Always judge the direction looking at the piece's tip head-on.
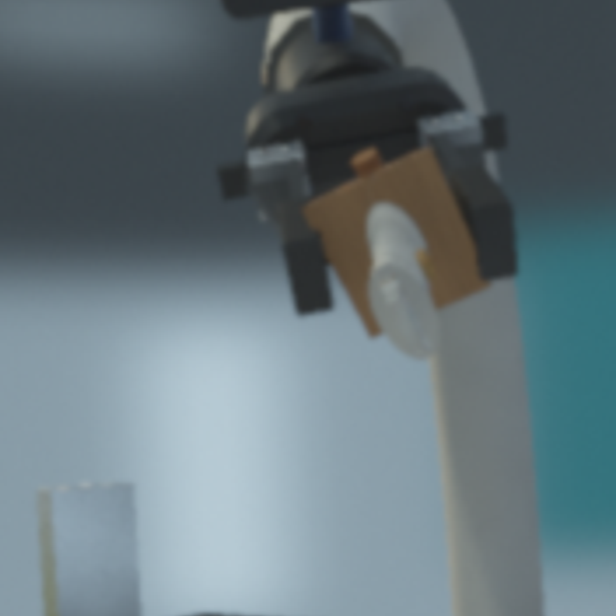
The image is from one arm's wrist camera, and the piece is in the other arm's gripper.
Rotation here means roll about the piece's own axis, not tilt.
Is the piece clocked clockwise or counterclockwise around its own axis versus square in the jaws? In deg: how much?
17° counterclockwise
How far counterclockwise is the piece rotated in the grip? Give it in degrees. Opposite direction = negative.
17
